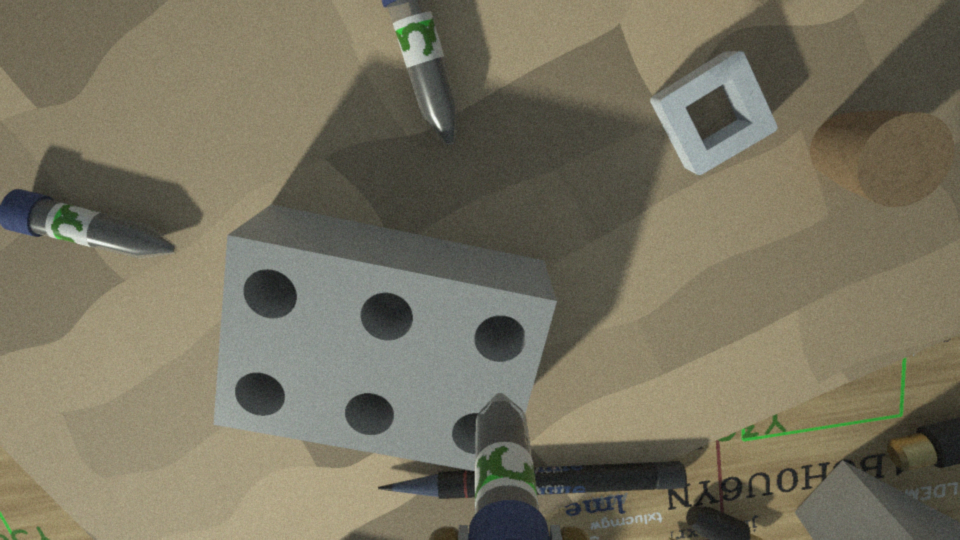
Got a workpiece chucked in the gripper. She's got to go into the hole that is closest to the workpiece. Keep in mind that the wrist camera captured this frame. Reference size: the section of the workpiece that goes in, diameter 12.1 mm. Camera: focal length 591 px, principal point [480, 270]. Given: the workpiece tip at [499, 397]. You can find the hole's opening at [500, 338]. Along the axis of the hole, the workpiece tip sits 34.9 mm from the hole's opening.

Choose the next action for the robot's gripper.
It's lined up and straight, so push it straight in.
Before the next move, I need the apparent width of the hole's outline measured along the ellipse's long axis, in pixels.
52 px
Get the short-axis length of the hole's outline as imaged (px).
46 px
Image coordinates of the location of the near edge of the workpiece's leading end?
[499, 392]
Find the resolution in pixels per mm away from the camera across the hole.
2.9
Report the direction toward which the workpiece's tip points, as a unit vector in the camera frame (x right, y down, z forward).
[0.00, -0.34, 0.94]
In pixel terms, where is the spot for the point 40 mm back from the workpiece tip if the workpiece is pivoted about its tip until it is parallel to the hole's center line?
[506, 512]
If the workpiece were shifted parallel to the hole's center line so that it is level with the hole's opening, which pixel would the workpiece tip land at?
[496, 336]
